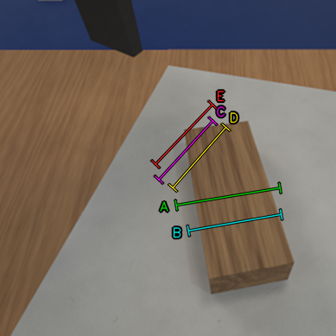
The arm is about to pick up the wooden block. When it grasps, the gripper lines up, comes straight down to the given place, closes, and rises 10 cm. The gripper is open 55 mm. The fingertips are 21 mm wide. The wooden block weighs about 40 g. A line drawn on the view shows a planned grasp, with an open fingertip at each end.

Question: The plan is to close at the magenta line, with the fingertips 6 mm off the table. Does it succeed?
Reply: No.
